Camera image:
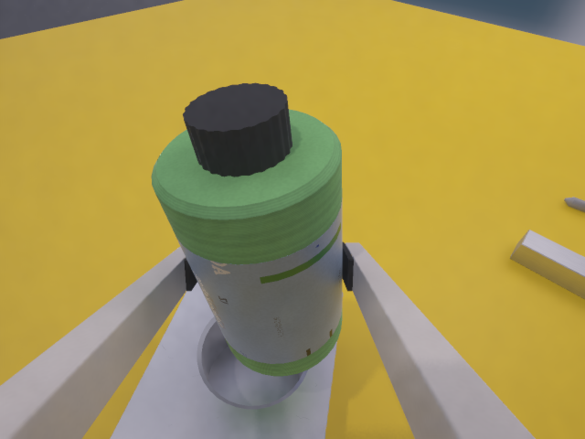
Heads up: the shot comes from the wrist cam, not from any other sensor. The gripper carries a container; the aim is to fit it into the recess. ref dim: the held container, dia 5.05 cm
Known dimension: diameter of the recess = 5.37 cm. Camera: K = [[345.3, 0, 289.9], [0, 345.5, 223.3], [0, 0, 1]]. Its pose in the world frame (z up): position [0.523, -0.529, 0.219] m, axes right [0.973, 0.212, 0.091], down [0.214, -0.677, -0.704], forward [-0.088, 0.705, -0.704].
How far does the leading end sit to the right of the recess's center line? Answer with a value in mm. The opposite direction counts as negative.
12.0
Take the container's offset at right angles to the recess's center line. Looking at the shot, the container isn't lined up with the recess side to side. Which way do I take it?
Left
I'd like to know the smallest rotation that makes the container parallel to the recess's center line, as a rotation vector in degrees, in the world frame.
[-1, 11, 0]
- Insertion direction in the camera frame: [-0.09, 0.70, 0.70]
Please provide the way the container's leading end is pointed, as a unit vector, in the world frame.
[0.19, 0.02, -0.98]
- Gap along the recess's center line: 35.8 mm
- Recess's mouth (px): [254, 348]
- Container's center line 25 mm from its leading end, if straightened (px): [288, 286]
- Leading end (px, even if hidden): [283, 319]
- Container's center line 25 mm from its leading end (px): [275, 285]
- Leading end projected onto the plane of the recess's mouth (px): [277, 355]
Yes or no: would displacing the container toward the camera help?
No
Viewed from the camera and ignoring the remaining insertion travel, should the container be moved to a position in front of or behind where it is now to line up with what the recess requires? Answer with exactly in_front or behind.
behind
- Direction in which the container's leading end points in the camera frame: [0.10, 0.72, 0.69]
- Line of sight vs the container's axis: 31°
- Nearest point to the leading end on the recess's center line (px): [256, 311]
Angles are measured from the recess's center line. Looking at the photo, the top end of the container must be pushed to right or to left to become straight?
right
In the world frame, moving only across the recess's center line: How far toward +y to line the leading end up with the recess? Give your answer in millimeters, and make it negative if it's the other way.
0.7
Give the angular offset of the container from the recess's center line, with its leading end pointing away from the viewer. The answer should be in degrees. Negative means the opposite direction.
-1
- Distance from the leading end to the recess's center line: 12.3 mm
